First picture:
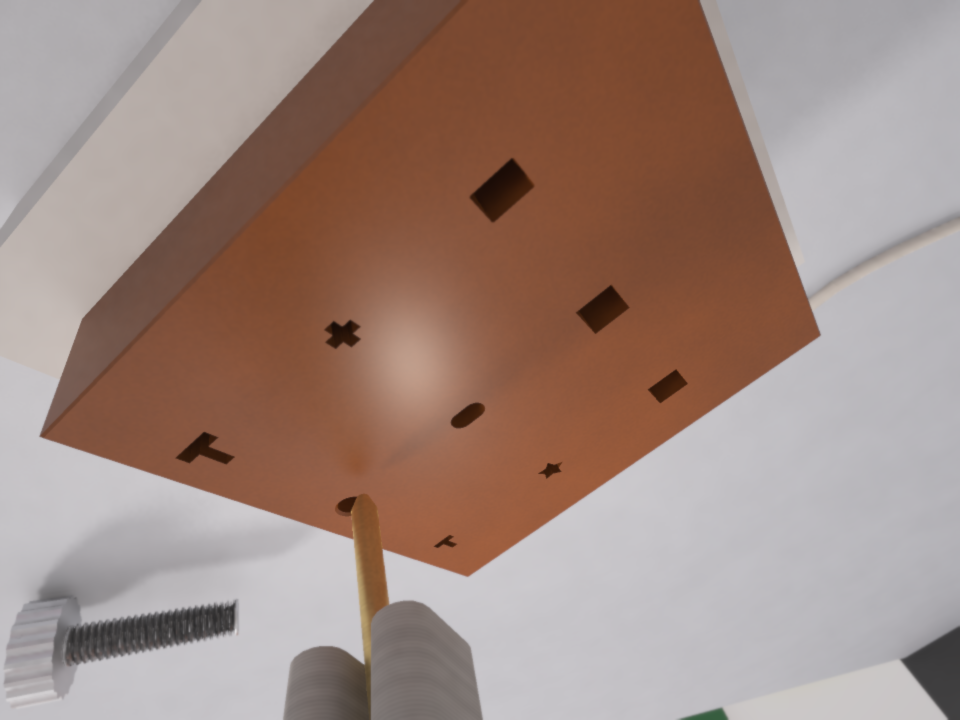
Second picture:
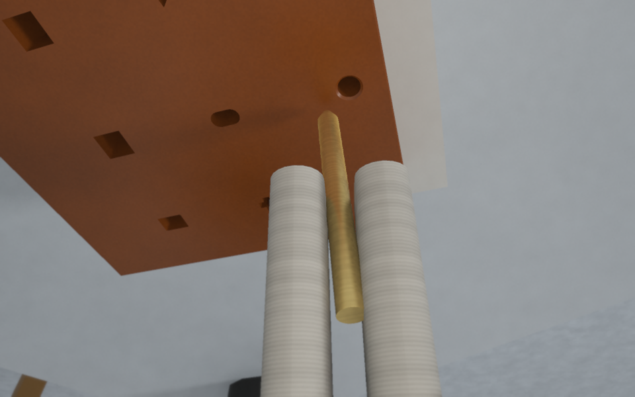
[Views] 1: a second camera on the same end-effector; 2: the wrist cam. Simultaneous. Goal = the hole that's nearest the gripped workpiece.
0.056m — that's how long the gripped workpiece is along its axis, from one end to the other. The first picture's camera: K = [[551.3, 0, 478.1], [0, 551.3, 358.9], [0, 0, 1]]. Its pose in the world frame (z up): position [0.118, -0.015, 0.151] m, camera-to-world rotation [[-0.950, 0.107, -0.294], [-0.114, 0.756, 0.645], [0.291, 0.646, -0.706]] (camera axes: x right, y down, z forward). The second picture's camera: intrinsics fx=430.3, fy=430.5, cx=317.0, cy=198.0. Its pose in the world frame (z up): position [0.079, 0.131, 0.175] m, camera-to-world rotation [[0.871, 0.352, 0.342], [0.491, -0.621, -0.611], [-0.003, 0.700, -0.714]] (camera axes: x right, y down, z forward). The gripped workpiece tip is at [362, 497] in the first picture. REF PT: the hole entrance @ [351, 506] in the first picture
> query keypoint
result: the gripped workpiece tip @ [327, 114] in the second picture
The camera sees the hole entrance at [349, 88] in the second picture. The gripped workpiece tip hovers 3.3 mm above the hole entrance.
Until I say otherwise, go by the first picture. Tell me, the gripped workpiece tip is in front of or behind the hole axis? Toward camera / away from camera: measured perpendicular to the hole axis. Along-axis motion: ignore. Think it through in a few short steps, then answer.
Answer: The first picture: tip at [362, 497], hole at [351, 506]
The second picture: tip at [327, 114], hole at [349, 88]
Let g be the gap along the axis, d the offset away from the first picture's camera, and s the offset to the right in the first picture
s ≈ 2.5 mm
In the first picture it looks -1.3 mm out along the axis: 0.82 g + 0.57 d - 0.01 s = -1.3
In the second picture it looks 5.7 mm out along the axis: 0.5 g - 0.72 d - 0.48 s = 5.7
Solving: g = 3.4 mm, d = -7.2 mm
Answer: In front
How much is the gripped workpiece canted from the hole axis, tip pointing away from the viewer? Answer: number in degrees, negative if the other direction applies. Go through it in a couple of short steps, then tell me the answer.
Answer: If it were straight, the gripped workpiece would be seen about 55° from end-on
It's seen about 56° from end-on
Its back end leans 56 - 55 = 1° away from the viewer, so its tip points toward the viewer
Answer: -1
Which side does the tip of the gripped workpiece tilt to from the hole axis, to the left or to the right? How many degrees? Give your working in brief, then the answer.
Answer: Tip at [362, 497]
20 mm back along its center line: [373, 593]
If it were straight, that would be at [379, 590]
The difference has a component of 6.3 px to the left
At about 5.9 px/mm, that's 6.3 / 5.9 = 1.1 mm
Its back end leans asin(1.1 / 20) = 3° that way, so its tip points to the right
Answer: Right, 3 degrees
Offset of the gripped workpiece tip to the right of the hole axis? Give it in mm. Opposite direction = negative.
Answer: +2.5
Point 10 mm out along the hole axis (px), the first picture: [358, 548]
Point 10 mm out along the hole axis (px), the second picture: [351, 110]
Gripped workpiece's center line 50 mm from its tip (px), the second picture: [348, 282]
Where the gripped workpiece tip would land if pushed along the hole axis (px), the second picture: [326, 106]
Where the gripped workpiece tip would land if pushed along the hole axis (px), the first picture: [360, 483]
